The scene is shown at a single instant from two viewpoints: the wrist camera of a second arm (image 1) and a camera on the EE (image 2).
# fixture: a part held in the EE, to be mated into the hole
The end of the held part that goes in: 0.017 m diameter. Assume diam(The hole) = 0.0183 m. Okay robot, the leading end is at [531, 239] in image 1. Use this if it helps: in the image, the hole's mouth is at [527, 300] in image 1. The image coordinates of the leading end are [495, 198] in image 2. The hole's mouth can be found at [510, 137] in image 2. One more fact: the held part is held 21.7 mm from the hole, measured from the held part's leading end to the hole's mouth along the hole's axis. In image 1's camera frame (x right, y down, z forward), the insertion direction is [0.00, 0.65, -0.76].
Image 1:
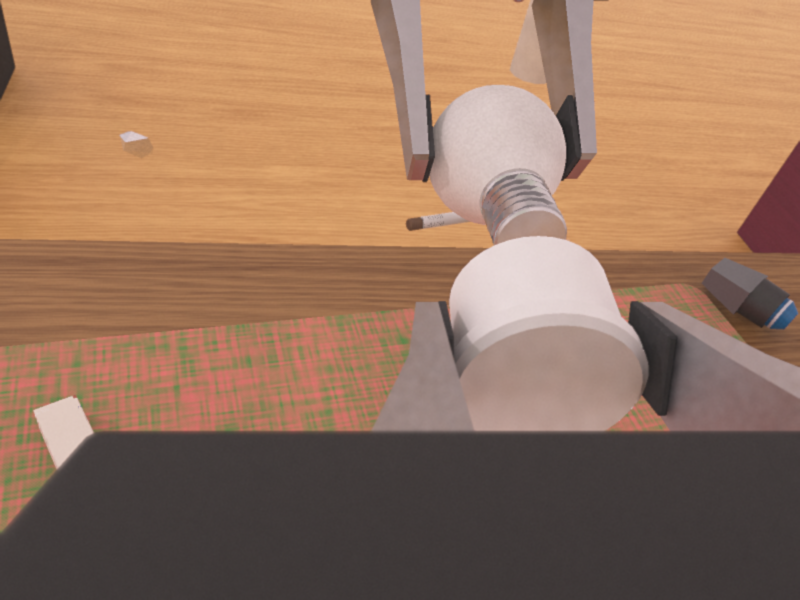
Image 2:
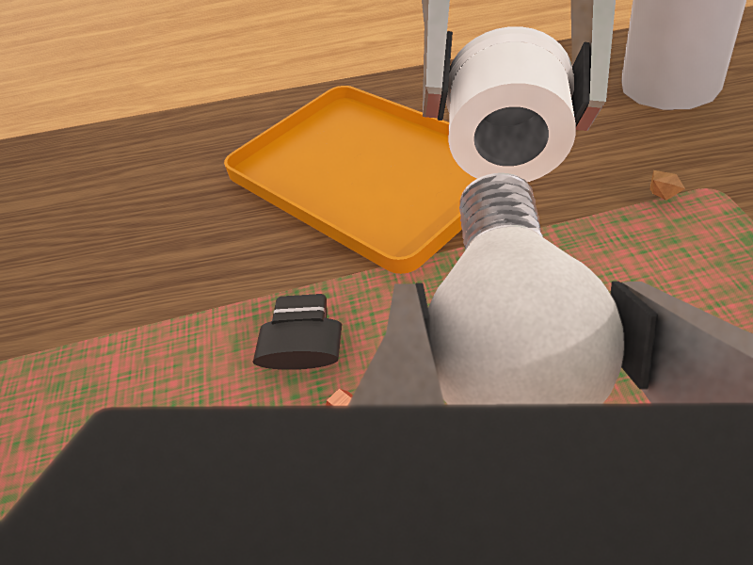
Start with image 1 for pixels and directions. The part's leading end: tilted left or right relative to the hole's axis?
Right

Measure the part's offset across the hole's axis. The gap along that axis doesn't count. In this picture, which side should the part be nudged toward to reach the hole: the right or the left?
It should be nudged toward the left.

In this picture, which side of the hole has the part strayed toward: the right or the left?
It has strayed toward the right.

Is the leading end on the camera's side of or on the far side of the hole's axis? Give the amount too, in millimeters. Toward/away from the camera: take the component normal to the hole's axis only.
Far side, 2 mm

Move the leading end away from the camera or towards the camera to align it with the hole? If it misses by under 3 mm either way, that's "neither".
neither
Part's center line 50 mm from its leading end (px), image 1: [486, 137]
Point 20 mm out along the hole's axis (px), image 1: [514, 240]
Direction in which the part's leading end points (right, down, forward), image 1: [0.10, 0.64, -0.76]
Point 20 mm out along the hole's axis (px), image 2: [514, 192]
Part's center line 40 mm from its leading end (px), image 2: [521, 346]
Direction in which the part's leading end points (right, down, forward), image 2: [0.00, -0.78, 0.63]
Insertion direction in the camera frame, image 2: [0.10, -0.77, 0.63]
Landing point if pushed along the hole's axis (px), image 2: [493, 139]
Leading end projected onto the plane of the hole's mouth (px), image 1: [547, 303]
